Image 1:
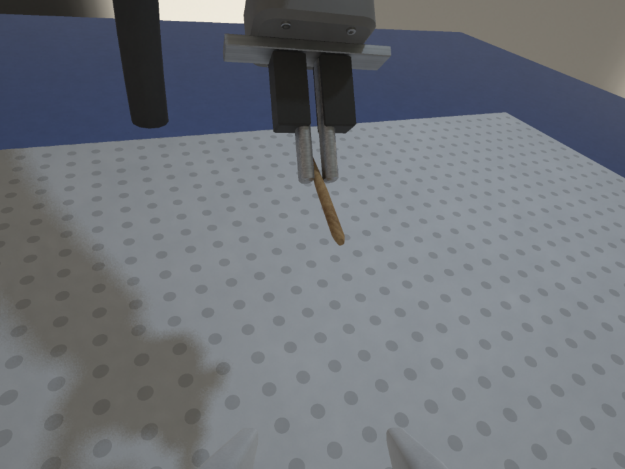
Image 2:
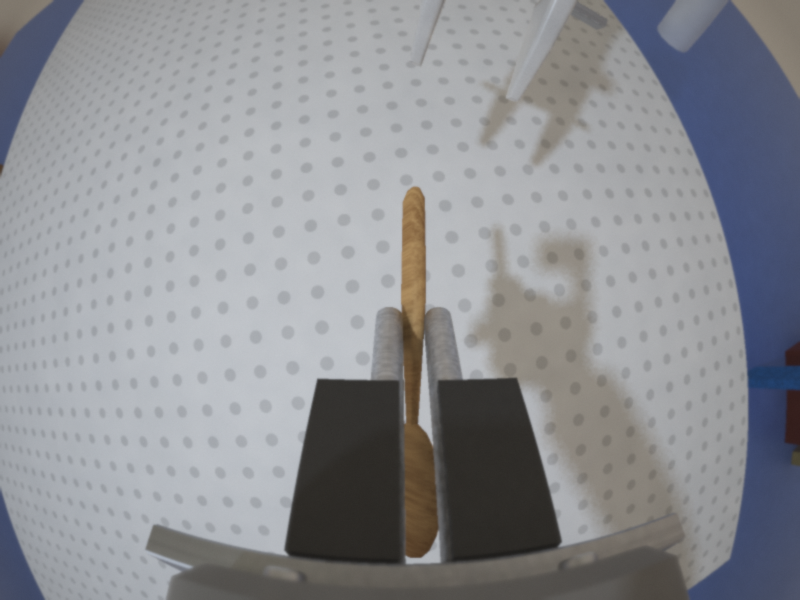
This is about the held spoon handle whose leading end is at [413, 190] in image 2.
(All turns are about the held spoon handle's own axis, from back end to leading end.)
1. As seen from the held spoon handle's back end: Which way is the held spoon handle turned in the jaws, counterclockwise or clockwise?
Clockwise

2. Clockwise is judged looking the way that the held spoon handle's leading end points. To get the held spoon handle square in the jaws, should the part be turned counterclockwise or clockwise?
Counterclockwise
